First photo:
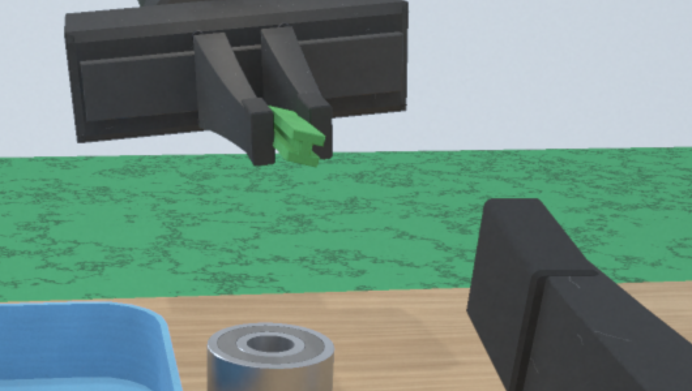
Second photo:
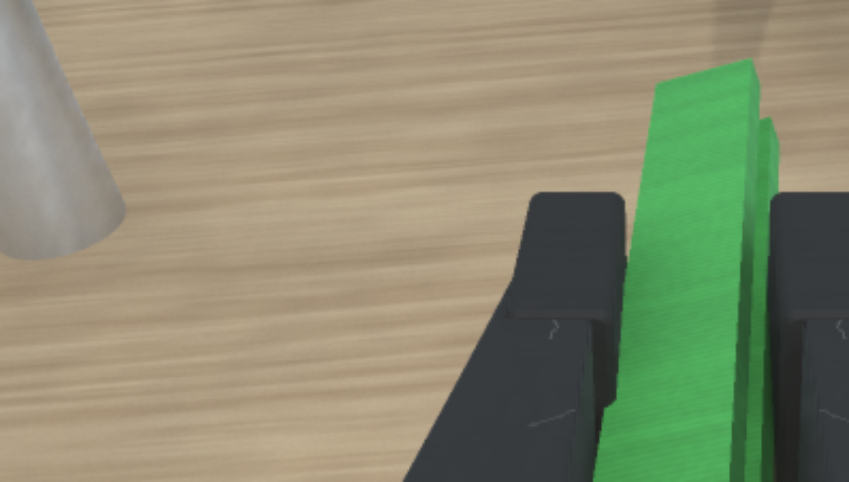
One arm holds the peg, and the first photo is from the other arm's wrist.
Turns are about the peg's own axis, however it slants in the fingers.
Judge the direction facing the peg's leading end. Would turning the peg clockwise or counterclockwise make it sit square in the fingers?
counterclockwise
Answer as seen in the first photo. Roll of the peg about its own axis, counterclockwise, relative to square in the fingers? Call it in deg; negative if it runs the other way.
-18
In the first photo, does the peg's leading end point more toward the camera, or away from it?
toward
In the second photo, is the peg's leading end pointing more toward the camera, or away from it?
away
